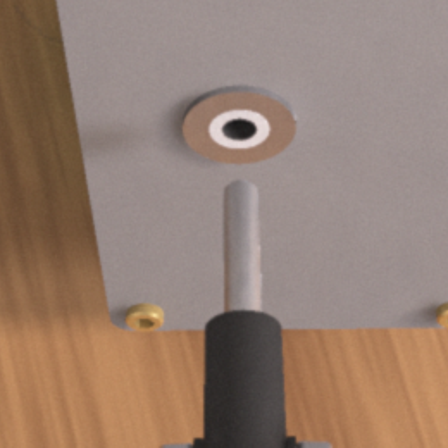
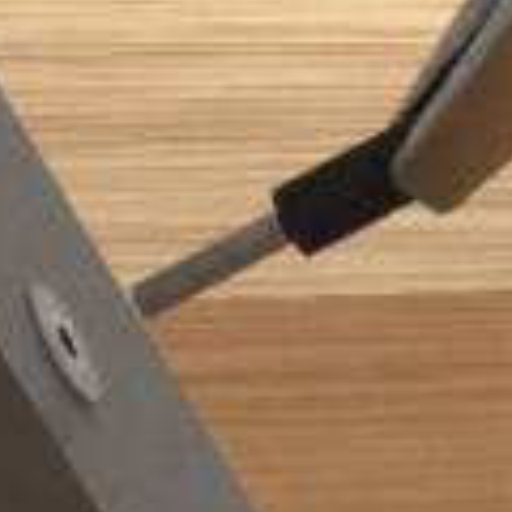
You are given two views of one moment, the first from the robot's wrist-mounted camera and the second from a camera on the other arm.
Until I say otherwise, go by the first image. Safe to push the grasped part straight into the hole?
Yes. It's lined up and straight, so slide it straight in.
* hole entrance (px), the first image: (239, 129)
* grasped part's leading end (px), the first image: (240, 187)
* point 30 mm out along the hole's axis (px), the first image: (244, 360)
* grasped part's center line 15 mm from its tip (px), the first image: (242, 303)
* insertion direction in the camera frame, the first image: [-0.01, -0.71, 0.70]
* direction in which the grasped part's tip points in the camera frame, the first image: [-0.01, -0.71, 0.70]
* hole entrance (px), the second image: (66, 342)
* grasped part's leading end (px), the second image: (138, 304)
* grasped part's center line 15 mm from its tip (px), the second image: (264, 237)
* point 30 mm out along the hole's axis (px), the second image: (318, 208)
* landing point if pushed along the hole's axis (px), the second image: (66, 341)
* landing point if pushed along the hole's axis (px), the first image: (239, 129)
